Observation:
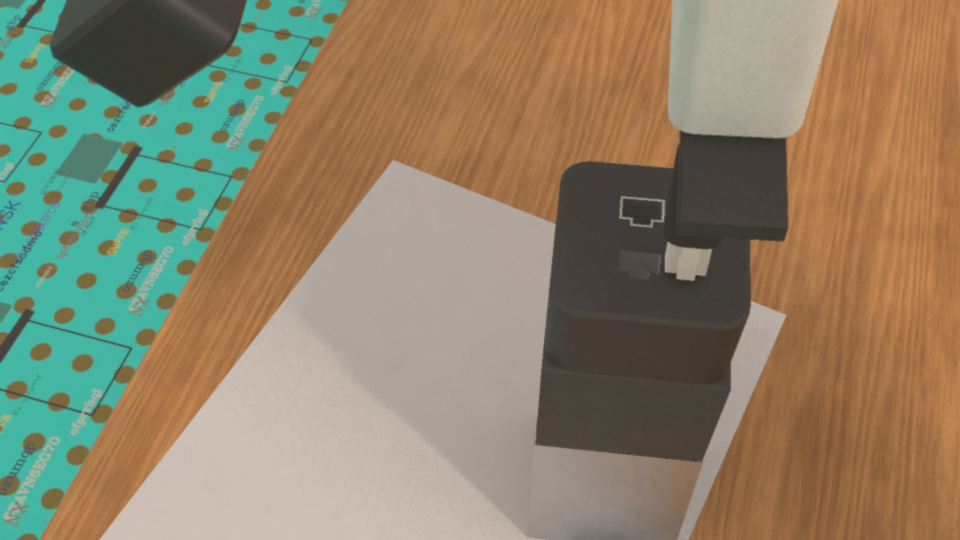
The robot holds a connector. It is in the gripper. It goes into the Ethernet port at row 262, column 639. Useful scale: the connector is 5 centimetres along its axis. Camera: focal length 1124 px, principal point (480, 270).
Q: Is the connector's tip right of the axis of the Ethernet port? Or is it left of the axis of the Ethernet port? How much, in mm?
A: Right, 13 mm

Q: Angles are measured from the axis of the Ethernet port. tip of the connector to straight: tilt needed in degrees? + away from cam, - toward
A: +8°

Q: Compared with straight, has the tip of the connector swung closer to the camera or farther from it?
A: closer
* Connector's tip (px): (685, 265)
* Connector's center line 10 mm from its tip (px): (690, 242)
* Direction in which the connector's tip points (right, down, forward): [0.00, 0.64, 0.77]

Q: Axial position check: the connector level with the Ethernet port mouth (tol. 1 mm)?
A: Yes
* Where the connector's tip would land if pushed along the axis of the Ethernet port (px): (684, 266)
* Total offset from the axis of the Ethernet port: 13 mm
